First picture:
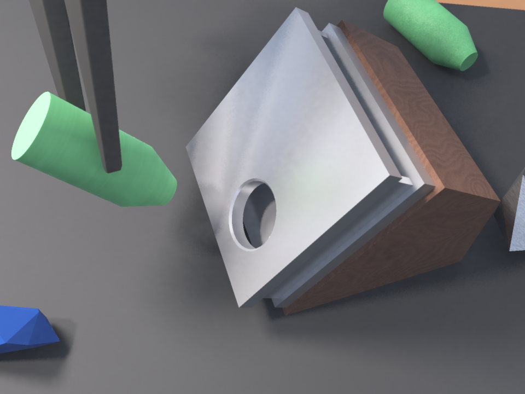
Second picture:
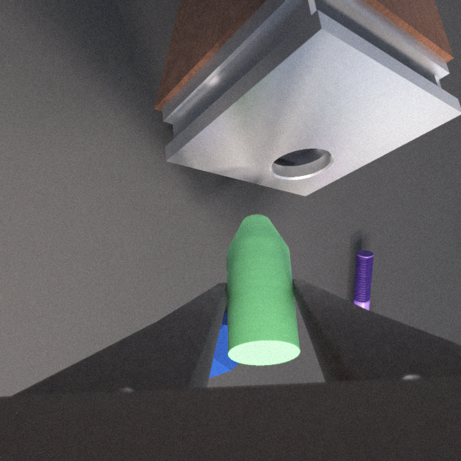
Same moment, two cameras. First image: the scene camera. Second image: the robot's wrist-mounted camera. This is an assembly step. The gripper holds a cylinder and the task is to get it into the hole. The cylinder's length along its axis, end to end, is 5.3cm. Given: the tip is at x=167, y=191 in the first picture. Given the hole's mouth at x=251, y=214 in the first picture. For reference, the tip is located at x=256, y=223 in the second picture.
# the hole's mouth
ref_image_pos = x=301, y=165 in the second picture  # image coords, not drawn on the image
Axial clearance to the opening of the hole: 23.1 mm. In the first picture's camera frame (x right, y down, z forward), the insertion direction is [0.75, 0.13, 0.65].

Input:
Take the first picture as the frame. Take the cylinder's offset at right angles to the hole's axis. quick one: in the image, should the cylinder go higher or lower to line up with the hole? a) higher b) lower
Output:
b
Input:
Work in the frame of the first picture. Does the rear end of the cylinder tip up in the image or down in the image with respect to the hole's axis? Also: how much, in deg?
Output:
Up, 15.4°
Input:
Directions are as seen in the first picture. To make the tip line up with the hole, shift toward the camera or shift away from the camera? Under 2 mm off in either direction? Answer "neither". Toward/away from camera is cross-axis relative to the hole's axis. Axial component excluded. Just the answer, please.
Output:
Toward
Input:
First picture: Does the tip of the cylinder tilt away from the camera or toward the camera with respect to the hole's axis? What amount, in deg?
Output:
Toward, 2.6°
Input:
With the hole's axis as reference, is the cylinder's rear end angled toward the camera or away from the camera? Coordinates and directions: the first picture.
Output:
Away
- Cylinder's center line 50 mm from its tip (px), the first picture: x=39, y=129
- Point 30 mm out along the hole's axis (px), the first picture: x=182, y=205
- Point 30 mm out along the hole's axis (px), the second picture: x=314, y=233
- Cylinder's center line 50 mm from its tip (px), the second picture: x=263, y=344
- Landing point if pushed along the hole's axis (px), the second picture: x=248, y=170
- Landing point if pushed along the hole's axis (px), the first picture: x=217, y=199
